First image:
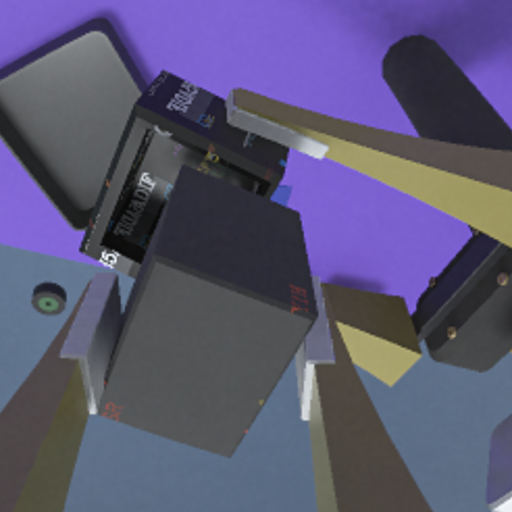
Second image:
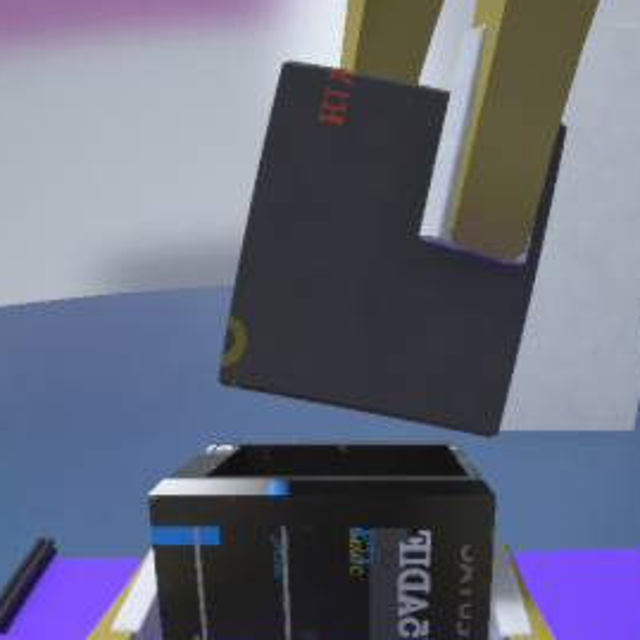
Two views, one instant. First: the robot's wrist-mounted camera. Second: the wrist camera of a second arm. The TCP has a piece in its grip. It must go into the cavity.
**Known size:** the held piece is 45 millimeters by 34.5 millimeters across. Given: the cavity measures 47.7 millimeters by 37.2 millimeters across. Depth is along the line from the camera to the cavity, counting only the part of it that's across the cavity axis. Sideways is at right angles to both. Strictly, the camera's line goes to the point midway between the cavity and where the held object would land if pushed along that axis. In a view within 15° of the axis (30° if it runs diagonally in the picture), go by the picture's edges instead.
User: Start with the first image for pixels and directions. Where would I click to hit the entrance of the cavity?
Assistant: (175, 217)
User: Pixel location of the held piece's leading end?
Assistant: (210, 254)
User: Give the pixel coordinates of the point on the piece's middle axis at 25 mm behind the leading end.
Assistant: (204, 301)
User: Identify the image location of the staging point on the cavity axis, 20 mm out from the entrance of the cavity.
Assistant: (157, 256)
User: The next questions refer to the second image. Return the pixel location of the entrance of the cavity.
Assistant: (340, 458)
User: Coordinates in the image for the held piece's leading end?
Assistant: (357, 395)
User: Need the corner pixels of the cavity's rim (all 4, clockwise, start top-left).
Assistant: (203, 477), (242, 444), (447, 444), (469, 477)
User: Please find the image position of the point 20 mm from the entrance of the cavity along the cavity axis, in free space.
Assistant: (339, 359)
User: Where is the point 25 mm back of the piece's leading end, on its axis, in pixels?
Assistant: (385, 259)
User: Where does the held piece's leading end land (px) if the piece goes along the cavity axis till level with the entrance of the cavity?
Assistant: (357, 471)
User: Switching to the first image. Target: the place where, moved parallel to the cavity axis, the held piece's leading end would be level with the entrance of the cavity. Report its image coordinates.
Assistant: (219, 227)
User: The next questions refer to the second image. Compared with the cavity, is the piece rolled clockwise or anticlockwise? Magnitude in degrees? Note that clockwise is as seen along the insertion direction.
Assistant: 3° anticlockwise
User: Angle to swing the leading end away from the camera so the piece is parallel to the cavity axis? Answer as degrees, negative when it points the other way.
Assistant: -4
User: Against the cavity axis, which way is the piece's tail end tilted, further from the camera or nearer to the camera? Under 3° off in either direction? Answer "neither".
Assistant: nearer
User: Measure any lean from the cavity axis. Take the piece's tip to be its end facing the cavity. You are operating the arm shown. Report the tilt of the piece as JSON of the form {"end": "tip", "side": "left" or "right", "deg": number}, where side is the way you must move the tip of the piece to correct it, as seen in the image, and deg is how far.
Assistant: {"end": "tip", "side": "right", "deg": 12}
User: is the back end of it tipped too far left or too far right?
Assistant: right
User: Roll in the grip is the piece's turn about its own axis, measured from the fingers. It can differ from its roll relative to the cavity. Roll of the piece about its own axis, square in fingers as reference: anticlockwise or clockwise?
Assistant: clockwise
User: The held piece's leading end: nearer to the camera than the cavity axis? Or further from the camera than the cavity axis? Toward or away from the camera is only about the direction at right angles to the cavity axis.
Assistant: nearer
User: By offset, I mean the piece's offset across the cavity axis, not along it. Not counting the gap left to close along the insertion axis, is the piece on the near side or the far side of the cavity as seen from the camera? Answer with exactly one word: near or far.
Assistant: near
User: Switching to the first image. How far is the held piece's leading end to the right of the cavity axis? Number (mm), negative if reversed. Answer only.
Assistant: 14
